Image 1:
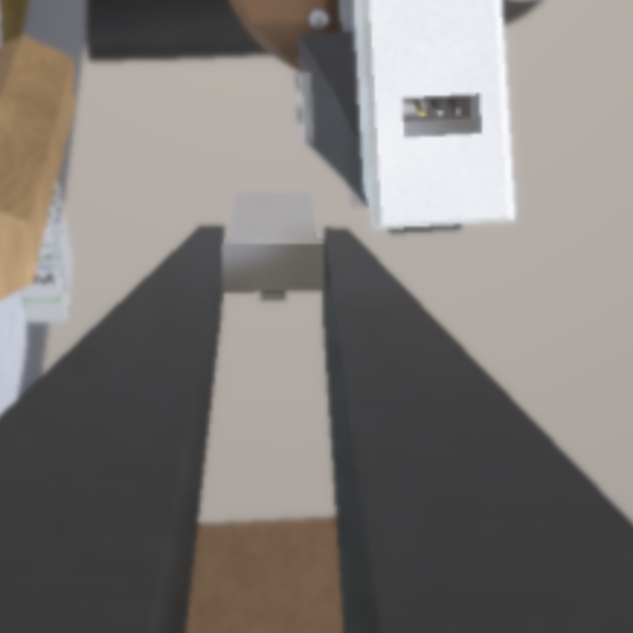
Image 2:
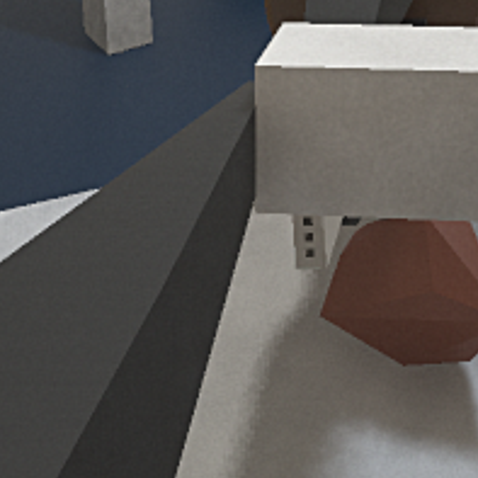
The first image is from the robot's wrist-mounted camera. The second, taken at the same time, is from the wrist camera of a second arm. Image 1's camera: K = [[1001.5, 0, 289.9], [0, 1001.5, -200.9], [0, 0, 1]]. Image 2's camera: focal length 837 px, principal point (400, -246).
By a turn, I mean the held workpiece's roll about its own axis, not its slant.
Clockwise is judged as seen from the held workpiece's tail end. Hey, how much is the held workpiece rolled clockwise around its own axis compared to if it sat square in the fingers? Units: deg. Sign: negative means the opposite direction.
-1
